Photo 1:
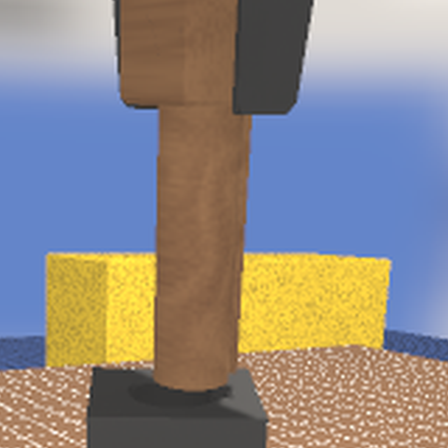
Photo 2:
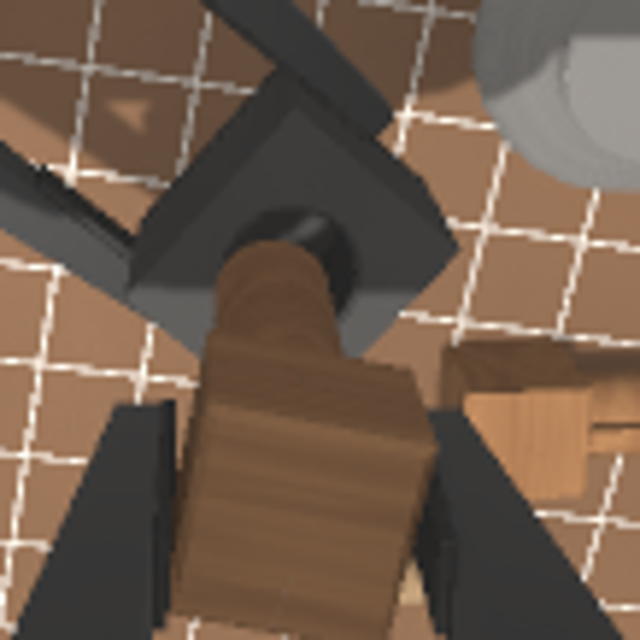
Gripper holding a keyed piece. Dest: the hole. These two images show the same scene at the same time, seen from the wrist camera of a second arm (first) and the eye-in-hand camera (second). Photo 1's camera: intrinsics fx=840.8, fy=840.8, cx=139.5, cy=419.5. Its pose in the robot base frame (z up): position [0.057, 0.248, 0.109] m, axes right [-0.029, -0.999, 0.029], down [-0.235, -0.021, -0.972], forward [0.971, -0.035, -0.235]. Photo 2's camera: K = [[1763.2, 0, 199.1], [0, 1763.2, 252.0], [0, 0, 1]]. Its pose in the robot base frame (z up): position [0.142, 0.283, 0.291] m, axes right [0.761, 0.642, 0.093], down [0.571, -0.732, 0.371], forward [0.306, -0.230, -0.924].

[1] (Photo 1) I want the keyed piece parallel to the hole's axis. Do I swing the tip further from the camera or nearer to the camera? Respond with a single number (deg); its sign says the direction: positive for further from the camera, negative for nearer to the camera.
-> 0

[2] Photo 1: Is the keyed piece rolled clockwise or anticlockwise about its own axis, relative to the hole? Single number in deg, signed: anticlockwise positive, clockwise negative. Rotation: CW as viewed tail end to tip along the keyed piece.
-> 29

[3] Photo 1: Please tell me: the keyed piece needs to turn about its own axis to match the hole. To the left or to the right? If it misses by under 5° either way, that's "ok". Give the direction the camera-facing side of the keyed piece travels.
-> left

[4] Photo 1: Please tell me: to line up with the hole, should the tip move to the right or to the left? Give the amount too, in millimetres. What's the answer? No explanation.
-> left, 3 mm

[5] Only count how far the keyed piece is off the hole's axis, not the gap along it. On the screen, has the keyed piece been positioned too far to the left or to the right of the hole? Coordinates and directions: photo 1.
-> It has been positioned too far to the right.

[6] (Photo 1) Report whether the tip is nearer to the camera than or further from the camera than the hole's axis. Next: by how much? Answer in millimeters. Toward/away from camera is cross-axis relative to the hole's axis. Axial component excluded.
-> nearer, 1 mm
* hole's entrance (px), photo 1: [173, 391]
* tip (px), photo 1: [190, 377]
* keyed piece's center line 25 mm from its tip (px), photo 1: [195, 254]
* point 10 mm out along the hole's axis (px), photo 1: [175, 344]
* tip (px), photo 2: [271, 295]
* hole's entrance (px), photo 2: [292, 274]
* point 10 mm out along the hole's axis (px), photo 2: [295, 296]
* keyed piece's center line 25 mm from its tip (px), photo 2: [278, 357]
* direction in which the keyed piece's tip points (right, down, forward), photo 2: [0.01, -0.27, 0.96]
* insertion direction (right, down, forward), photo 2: [0.01, -0.27, 0.96]
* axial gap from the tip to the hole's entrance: 3 mm
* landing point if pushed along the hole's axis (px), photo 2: [271, 288]
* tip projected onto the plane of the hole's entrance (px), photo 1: [190, 392]
